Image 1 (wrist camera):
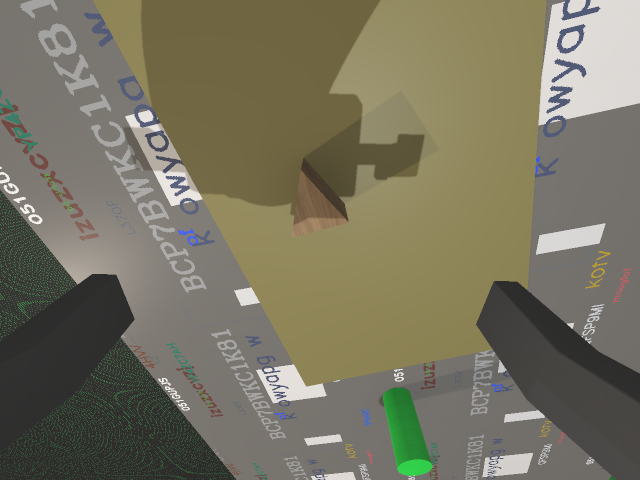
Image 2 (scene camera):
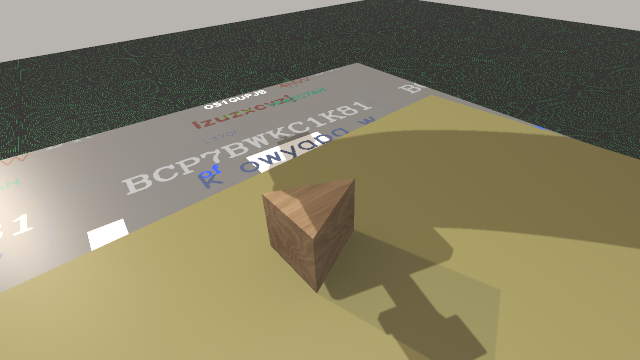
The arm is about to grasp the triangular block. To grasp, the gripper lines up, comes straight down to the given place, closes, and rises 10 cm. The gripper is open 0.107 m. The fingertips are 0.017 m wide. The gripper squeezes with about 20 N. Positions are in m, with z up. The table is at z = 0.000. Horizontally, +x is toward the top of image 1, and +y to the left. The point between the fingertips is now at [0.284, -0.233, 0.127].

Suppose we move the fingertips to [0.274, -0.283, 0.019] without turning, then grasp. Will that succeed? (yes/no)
no
